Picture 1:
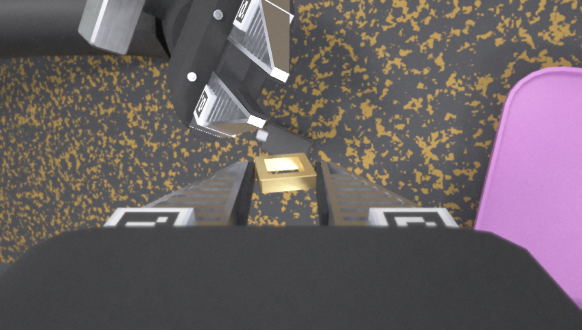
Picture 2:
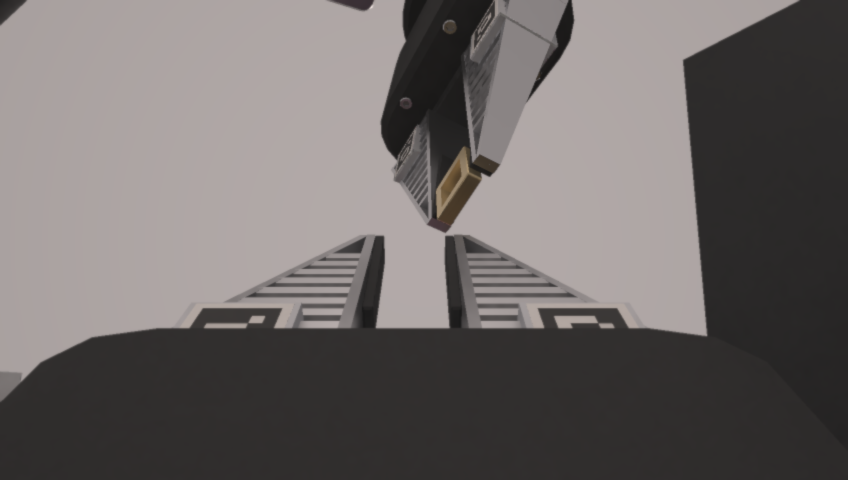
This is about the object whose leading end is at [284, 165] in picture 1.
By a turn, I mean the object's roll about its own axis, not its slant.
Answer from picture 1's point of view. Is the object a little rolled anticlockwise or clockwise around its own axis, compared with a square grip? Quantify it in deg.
11° anticlockwise
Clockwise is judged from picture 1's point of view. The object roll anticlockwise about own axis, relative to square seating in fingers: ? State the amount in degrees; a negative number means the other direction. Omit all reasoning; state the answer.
11
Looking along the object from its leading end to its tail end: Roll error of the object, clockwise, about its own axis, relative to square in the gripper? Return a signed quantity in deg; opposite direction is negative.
-11
